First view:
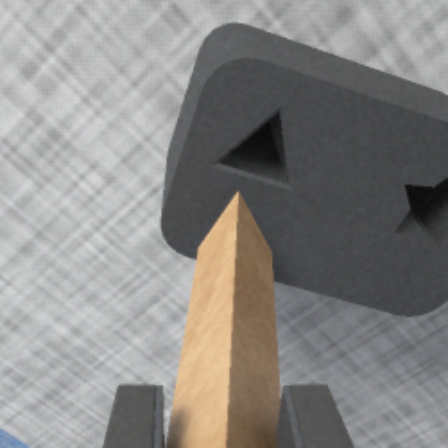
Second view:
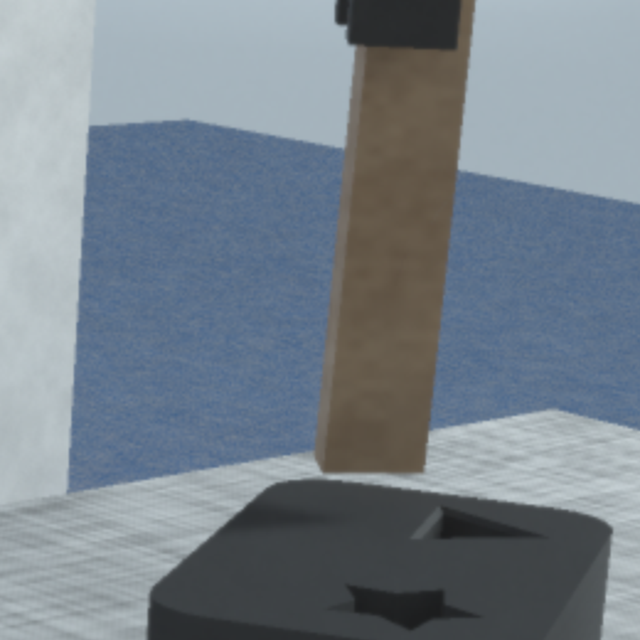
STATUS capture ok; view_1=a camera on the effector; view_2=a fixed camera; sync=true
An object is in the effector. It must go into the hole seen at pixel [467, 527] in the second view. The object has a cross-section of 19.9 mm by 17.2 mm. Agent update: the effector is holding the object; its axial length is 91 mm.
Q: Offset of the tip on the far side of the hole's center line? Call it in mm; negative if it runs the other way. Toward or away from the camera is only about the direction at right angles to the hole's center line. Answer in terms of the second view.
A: +4
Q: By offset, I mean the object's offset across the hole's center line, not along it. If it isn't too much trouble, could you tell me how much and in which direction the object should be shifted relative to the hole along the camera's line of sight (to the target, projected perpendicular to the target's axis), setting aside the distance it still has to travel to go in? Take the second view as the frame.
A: 4 mm toward the camera
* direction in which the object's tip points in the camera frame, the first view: [0.11, -0.53, 0.84]
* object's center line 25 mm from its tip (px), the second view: [369, 314]
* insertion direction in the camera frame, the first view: [0.02, -0.56, 0.83]
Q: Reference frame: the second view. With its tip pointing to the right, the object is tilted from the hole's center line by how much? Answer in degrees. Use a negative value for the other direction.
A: -1
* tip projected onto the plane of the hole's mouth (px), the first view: [234, 218]
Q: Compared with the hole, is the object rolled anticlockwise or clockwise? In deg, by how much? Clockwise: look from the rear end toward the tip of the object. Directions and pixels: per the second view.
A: 17° anticlockwise
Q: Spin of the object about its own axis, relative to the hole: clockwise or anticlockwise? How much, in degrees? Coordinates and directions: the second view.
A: 17° anticlockwise
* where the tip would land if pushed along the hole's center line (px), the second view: [349, 510]
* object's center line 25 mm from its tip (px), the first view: [233, 279]
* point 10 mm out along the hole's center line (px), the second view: [472, 466]
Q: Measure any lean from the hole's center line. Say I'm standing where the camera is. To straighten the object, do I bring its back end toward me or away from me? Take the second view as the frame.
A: Toward
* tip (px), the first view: [236, 230]
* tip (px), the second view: [353, 467]
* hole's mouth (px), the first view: [262, 155]
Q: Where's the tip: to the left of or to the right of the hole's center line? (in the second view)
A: left
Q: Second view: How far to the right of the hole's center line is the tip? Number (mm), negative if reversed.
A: -19
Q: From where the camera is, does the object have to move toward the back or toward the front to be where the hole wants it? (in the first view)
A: front
